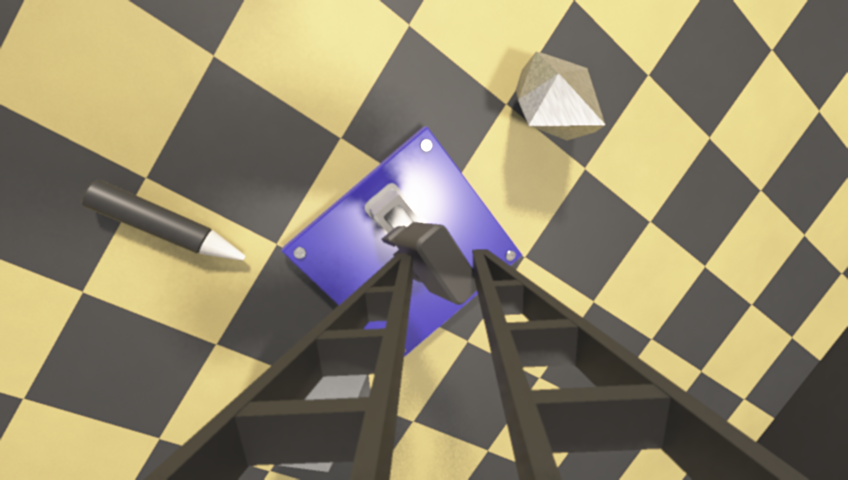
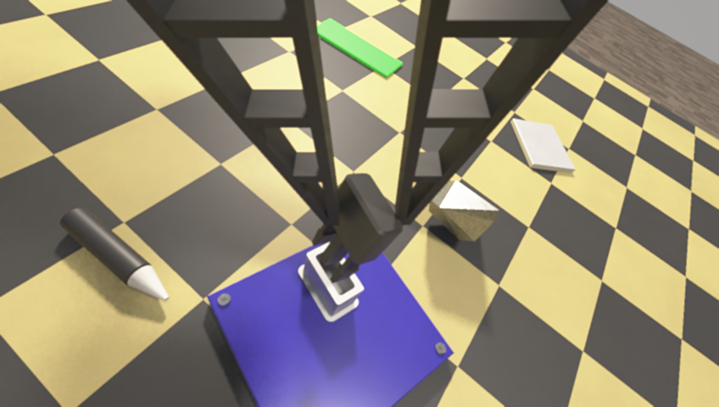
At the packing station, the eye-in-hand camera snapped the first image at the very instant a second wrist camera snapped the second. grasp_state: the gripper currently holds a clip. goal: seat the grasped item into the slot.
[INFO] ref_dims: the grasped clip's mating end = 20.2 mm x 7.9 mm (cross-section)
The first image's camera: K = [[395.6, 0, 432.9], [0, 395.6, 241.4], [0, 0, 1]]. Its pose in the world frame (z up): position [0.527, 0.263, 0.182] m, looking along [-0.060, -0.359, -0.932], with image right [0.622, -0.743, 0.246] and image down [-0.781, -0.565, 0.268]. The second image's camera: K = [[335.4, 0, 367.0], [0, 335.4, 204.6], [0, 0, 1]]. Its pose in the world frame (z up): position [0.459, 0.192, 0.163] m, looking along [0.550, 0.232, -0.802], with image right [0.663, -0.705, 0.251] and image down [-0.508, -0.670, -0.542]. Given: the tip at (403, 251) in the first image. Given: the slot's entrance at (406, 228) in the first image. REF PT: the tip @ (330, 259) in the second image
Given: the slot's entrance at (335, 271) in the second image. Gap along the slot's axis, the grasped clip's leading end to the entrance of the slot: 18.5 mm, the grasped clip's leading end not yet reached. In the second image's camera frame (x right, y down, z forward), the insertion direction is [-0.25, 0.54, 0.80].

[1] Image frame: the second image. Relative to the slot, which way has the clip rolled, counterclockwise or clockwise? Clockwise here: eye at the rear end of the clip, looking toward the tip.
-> Clockwise
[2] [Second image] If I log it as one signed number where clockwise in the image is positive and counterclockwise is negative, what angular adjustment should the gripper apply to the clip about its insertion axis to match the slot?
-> -6.1°
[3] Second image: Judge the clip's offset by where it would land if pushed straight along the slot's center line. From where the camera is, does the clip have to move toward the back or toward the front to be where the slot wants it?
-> back
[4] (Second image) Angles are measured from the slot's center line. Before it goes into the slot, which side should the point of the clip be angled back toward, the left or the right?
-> It should be angled back toward the right.
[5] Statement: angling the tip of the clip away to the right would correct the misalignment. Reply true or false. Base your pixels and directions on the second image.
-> true
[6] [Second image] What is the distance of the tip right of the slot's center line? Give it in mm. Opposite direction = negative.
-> -3.7
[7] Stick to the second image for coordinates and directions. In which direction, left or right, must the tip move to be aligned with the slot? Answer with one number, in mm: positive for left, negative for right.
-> -3.7
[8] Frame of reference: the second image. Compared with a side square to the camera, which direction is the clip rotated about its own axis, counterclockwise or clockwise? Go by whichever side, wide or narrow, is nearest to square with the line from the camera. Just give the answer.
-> Clockwise
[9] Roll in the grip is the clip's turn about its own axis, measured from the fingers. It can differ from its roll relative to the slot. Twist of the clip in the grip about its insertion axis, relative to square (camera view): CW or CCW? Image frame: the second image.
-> CCW
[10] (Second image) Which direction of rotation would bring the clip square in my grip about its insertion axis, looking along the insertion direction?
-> Clockwise
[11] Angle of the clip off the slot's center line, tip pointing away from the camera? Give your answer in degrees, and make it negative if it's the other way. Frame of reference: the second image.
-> -12.3
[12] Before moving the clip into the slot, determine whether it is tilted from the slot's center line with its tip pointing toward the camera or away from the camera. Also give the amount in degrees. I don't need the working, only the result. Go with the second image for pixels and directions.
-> Toward, 12.3°
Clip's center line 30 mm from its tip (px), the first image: (441, 263)
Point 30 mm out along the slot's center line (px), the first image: (423, 250)
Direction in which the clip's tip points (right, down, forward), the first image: [-0.45, -0.09, 0.89]
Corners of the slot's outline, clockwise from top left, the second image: (314, 255), (330, 247), (356, 286), (339, 296)
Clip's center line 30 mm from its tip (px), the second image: (366, 211)
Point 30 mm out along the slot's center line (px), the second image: (349, 239)
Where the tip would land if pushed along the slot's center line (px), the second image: (322, 277)
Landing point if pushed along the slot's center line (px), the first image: (395, 238)
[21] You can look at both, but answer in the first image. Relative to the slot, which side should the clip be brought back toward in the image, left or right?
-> Right
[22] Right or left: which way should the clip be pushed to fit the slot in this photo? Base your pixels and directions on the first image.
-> It should be pushed to the right.
